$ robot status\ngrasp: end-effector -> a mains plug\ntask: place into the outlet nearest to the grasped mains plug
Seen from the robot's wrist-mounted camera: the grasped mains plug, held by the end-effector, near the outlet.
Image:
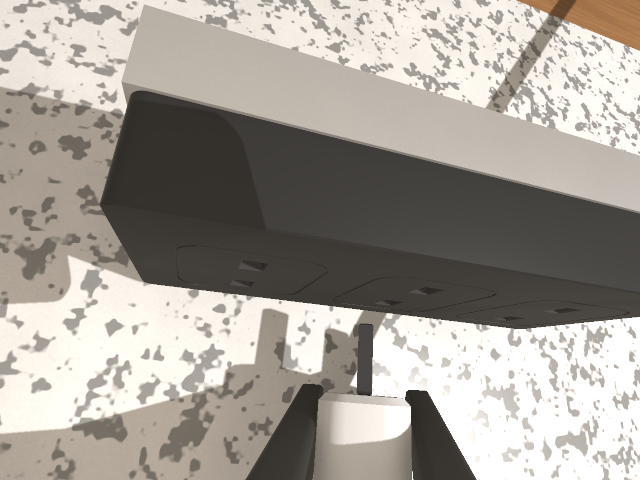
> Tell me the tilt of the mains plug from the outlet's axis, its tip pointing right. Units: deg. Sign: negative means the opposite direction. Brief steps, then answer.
Tip at (365, 330)
30 mm back along its center line: (363, 438)
If it were straight, that would be at (362, 438)
The difference has a component of 0.6 px right
At about 3.55 px/mm, that's 0.6 / 3.55 = 0.2 mm
Its rear end leans asin(0.2 / 30) = 0° that way
=> 0
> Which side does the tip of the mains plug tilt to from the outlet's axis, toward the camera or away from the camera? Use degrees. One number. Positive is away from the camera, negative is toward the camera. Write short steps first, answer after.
Tip at (365, 330)
30 mm back along its center line: (363, 438)
If it were straight, that would be at (362, 438)
The difference has a component of 0.6 px toward the camera
At about 0.54 px/mm, that's 0.6 / 0.54 = 1.1 mm
Its rear end leans asin(1.1 / 30) = 2° that way, so its tip points away from the camera
=> 2
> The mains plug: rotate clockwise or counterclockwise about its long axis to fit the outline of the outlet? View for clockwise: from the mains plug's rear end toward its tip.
Clockwise
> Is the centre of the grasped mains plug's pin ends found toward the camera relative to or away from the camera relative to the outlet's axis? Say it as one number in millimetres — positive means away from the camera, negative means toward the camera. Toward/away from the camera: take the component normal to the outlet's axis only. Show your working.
Tip at (365, 330), outlet at (405, 297)
Gap along the axis ≈ 9.6 mm
Pushed straight in, it lands at (366, 300)
Its miss has a component of 3.9 px away from the camera
Scale that way ≈ 0.62 px/mm
Offset = 3.9 / 0.62 = 6.3 mm
=> 6.3
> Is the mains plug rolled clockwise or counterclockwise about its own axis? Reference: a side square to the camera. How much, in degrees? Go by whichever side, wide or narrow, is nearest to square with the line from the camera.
0 deg
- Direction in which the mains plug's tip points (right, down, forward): [0.07, -0.93, 0.36]
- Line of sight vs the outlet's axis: 79 deg
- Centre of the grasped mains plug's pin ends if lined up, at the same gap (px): (406, 330)
